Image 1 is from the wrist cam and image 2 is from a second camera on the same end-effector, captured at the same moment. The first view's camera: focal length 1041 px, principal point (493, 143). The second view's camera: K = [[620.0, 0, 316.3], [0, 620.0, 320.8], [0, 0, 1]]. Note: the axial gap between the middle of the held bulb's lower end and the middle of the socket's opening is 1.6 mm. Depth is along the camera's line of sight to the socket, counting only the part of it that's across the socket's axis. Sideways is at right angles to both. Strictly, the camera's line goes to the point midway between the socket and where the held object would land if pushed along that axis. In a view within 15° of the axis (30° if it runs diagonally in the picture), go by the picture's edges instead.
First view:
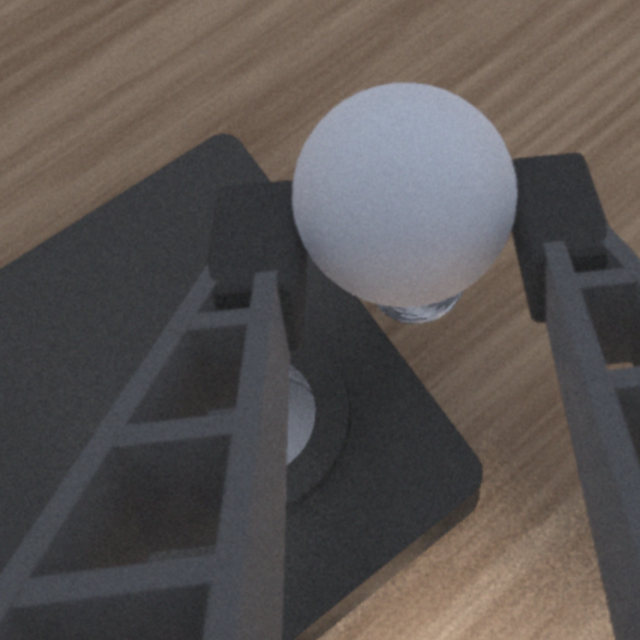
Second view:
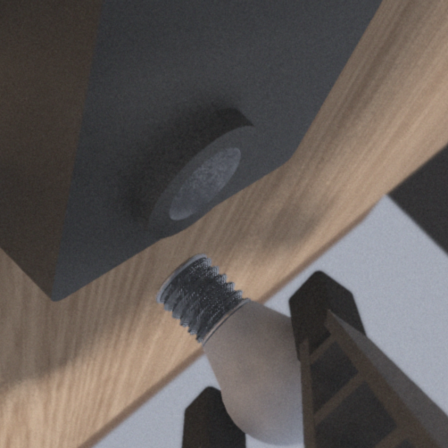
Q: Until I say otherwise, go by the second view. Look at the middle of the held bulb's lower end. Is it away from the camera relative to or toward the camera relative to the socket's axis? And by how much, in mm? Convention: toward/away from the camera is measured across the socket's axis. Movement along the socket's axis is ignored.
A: 20.2 mm away
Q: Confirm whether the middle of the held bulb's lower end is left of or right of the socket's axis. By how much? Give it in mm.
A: 12.8 mm left
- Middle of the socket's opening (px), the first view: (255, 415)
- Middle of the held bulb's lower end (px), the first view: (415, 277)
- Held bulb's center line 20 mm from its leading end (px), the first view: (408, 215)
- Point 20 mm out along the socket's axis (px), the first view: (219, 373)
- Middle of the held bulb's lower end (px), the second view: (179, 276)
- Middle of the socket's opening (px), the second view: (205, 184)
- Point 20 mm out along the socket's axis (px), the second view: (305, 285)
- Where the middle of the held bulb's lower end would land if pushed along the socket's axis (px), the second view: (173, 269)
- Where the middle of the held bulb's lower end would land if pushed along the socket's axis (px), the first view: (416, 282)
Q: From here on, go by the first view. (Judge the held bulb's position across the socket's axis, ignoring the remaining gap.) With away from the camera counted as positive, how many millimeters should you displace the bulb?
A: -7.6 mm
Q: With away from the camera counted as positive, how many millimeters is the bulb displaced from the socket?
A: 7.6 mm
